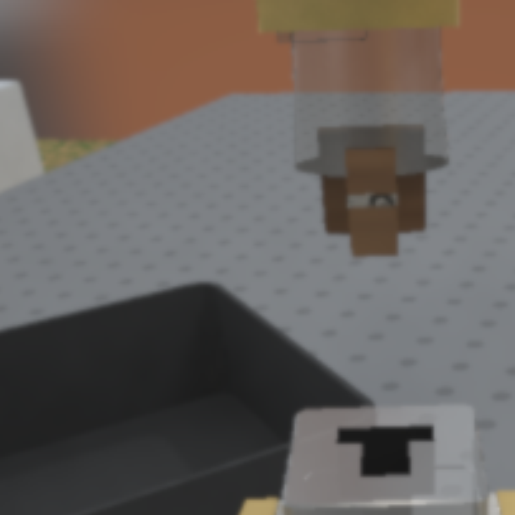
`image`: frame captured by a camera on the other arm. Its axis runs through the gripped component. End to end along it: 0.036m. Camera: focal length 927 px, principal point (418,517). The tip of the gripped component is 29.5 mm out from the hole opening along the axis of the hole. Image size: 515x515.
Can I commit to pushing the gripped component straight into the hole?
Yes. It's lined up and straight, so guide it straight in.
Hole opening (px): (385,450)
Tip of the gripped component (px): (375,240)
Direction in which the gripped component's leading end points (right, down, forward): [0.02, 0.83, 0.56]
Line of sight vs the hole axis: 60°
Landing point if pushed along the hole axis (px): (385,450)
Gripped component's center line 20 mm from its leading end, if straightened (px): (367,59)
